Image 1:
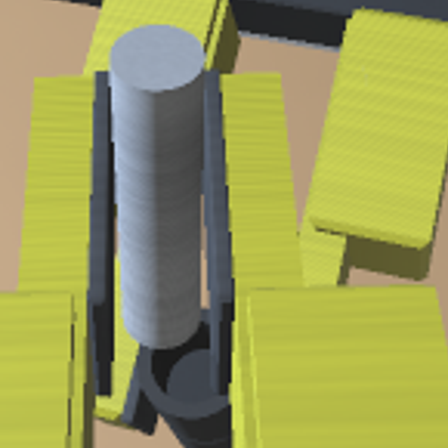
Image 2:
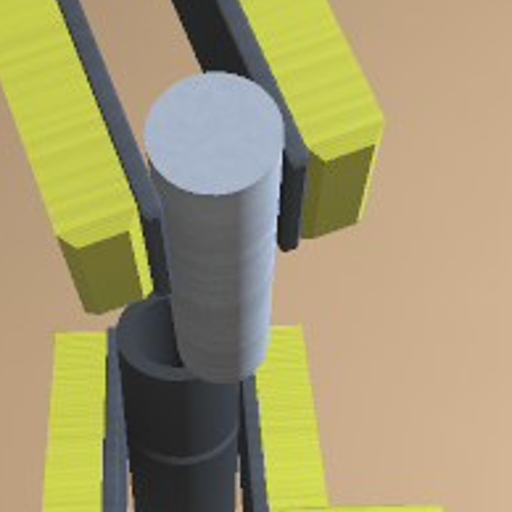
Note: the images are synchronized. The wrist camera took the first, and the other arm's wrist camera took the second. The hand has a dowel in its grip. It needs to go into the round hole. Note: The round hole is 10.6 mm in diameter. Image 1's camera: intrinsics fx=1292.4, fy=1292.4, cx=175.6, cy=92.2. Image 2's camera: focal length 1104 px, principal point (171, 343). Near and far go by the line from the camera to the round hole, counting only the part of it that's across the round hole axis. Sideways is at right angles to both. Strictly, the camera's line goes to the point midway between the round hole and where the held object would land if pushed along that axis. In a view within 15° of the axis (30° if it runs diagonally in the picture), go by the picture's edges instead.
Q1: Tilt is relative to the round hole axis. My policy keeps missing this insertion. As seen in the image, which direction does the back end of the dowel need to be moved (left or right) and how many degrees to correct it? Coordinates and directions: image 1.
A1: Left, 15 degrees
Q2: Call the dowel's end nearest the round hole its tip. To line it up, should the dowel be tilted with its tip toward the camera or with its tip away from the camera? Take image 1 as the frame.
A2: Tilt it 14° with its tip away from the camera.
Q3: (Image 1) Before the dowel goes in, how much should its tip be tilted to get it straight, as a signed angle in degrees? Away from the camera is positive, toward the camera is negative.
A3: +14°
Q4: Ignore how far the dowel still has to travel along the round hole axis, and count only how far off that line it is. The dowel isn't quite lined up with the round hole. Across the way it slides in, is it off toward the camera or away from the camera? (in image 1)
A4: away
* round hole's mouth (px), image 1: (192, 361)
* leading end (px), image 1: (161, 315)
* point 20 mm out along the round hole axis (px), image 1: (169, 318)
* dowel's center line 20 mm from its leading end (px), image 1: (159, 215)
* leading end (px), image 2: (222, 340)
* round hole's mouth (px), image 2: (178, 331)
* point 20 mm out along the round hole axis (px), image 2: (174, 202)
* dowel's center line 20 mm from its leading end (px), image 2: (219, 270)
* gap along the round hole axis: 3.0 mm
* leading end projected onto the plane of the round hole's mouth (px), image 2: (222, 357)
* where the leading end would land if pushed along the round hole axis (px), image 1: (165, 322)
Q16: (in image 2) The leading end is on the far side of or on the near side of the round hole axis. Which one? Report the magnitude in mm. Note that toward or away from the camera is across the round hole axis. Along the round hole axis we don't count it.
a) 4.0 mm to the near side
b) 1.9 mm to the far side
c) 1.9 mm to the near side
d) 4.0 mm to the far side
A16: a
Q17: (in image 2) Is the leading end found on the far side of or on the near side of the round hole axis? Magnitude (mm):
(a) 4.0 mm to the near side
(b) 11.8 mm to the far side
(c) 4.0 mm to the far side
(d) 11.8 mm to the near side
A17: a
